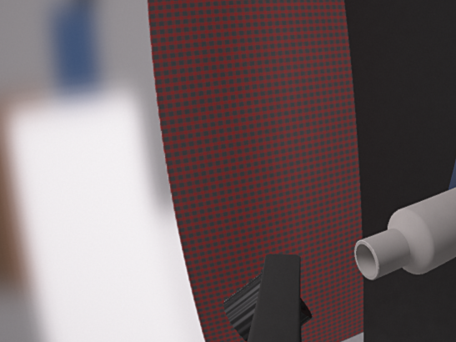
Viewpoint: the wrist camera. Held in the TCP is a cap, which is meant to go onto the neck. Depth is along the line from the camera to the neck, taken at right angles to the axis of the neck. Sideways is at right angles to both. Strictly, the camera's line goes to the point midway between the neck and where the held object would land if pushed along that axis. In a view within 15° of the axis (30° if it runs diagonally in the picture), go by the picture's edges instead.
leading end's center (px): [290, 292]
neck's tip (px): [365, 260]
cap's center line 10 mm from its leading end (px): [264, 312]
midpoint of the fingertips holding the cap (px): [282, 287]
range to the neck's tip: 12.1 cm
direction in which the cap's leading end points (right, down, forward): [0.76, -0.63, 0.16]
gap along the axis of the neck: 25.9 mm
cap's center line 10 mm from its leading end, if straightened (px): [258, 301]
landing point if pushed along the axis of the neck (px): [363, 266]
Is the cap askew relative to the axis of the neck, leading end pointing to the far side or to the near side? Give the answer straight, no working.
near side
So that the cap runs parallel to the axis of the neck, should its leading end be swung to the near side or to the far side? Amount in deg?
far side, 26°
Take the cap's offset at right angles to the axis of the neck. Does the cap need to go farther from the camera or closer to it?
Closer to the camera, by 2.9 mm.
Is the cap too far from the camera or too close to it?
Too far from the camera, by 2.9 mm.
